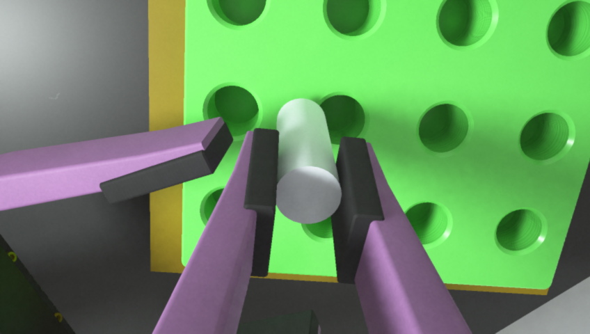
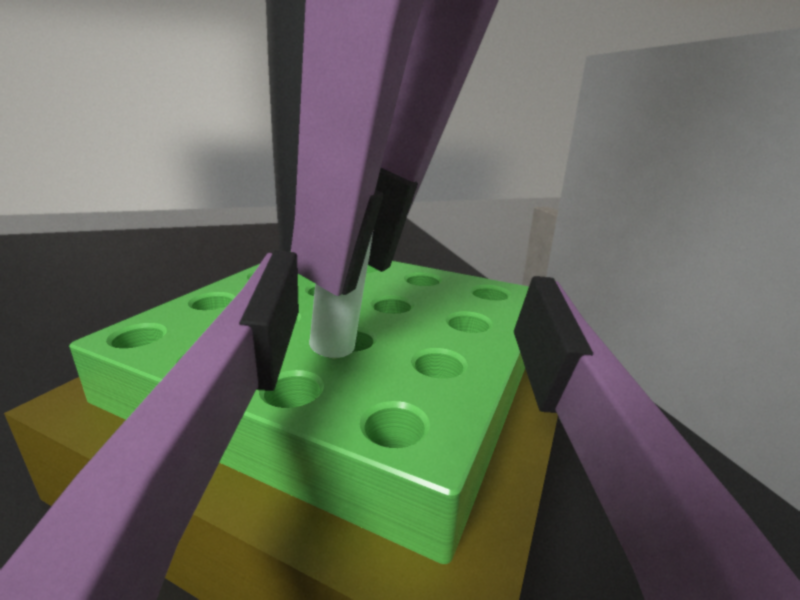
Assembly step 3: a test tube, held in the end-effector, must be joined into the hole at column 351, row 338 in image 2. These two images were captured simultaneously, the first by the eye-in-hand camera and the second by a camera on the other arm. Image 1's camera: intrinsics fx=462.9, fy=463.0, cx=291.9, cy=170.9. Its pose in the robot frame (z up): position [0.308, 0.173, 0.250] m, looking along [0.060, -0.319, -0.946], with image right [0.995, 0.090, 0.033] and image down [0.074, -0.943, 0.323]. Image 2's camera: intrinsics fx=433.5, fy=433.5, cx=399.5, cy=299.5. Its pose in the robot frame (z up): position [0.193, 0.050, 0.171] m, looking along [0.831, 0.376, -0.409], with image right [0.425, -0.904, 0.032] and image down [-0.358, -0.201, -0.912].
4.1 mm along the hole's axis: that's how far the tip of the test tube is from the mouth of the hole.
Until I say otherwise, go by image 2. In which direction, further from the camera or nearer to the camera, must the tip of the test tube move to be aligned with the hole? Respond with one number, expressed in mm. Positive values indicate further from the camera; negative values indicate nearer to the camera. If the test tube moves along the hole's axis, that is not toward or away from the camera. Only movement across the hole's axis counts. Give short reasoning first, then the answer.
Image 2: leading end at (332, 346), hole at (351, 338)
Image 1: leading end at (301, 120), hole at (340, 121)
Let g be the gap along the axis, d the offset away from image 2's camera, and s the offset to the right in image 2
s ≈ -8.1 mm
In image 2 it looks -2.9 mm out along the axis: 0.87 g + 0.49 d + 0.01 s = -2.9
In image 1 it looks -12.3 mm across the axis (right is positive): 1.0 d - 0.07 s = -12.3
Solving: g = 4.0 mm, d = -12.9 mm
So: 12.9

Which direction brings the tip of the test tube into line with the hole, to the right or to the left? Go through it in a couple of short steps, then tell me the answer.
Leading end at (332, 346), hole at (351, 338)
Gap along the axis ≈ 4.1 mm
Pushed straight in, it lands at (332, 354)
Its miss has a component of 19.3 px to the left
Scale that way ≈ 2.4 px/mm
Offset = 19.3 / 2.4 = 8.0 mm
So: right

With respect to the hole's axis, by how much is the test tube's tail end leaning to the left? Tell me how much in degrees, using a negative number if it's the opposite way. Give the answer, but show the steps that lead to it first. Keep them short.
Leading end at (332, 346)
20 mm back along its center line: (337, 303)
If it were straight, that would be at (330, 300)
The difference has a component of 7.3 px to the right
At about 2.65 px/mm, that's 7.3 / 2.65 = 2.8 mm
Its tail end leans asin(2.8 / 20) = 8° that way, so its leading end points to the left
So: -8

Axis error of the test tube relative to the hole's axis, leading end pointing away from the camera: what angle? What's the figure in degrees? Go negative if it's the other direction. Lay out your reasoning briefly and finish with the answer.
If it were straight, the test tube would be seen about 60° from end-on
It's seen about 55° from end-on
Its tail end leans 60 - 55 = 5° nearer to the camera, so its leading end points further from the camera
So: 5
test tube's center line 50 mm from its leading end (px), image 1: (307, 189)
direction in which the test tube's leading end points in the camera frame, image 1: [-0.02, -0.47, 0.88]
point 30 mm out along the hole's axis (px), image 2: (350, 273)
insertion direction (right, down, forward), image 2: [-0.03, 0.91, 0.41]
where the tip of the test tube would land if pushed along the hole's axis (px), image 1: (300, 118)

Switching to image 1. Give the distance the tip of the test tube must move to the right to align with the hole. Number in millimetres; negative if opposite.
15.2

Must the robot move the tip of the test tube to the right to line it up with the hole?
yes
